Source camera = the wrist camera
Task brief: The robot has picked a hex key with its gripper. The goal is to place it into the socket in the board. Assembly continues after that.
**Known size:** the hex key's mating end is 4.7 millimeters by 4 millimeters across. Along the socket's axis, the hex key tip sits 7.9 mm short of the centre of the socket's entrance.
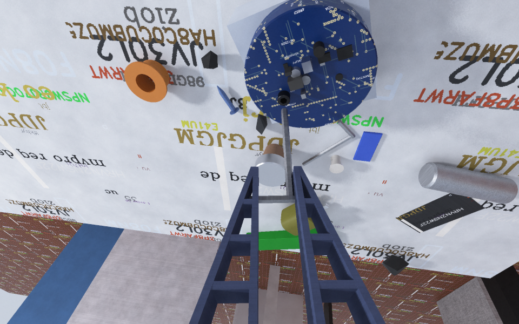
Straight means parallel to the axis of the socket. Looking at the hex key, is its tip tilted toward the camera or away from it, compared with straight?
toward
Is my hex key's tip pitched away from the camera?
No.
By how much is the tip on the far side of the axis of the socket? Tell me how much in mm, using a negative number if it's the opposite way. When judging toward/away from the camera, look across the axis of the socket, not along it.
2.0
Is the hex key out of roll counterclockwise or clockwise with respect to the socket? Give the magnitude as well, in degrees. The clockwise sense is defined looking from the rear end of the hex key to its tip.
Unclear from this view: somewhere between 59.0 deg clockwise and 16.0 deg clockwise. A closer look or another angle would help.
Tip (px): (284, 109)
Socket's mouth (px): (283, 100)
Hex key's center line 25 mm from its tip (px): (286, 138)
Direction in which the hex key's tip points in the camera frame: [-0.01, -0.87, 0.50]
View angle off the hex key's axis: 48.3 deg
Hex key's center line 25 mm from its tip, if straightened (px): (282, 133)
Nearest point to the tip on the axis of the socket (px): (283, 107)
